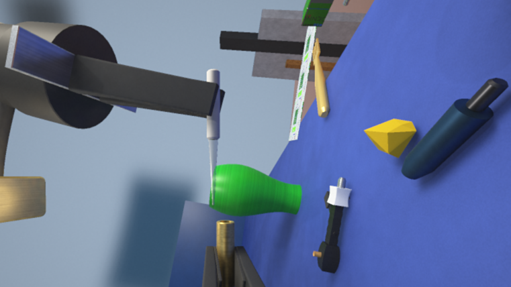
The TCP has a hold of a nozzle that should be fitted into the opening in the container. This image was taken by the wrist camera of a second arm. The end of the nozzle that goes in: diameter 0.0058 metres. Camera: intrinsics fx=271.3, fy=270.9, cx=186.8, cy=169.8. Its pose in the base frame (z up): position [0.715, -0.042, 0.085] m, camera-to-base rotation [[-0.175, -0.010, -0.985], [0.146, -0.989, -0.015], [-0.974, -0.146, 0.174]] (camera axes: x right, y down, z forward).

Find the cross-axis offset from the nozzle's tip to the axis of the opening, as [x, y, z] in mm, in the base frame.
[17.3, 1.2, -7.9]

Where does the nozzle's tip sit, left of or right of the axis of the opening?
Left

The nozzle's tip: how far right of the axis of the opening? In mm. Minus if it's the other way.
-6.9

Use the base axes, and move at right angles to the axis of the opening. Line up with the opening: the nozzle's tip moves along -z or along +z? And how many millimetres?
7.9 mm -z

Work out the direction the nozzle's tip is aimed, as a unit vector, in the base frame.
[0.00, -0.99, -0.15]

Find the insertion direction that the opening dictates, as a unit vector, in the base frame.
[0.00, -0.99, -0.15]

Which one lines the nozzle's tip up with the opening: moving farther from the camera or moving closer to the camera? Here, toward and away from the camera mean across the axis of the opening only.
Closer
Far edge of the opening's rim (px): (225, 220)
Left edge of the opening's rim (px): (219, 221)
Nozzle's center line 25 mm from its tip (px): (213, 163)
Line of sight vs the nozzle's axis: 83°
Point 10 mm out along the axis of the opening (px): (225, 202)
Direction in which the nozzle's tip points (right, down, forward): [0.00, 1.00, -0.01]

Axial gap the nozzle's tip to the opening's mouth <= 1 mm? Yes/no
No
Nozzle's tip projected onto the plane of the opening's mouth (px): (213, 216)
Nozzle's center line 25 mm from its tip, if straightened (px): (213, 163)
